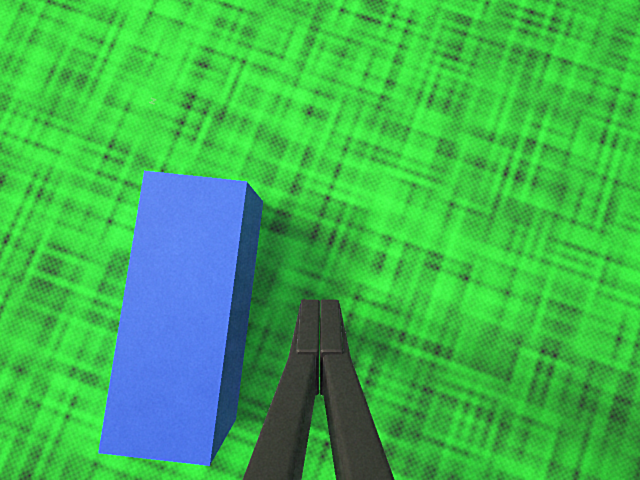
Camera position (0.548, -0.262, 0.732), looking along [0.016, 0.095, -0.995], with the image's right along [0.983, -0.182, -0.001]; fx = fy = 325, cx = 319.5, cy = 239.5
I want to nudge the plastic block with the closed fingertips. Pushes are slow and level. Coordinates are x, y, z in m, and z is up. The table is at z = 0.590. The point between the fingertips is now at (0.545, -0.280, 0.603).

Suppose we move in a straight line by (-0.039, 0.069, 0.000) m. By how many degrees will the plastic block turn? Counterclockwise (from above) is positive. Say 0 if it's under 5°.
30
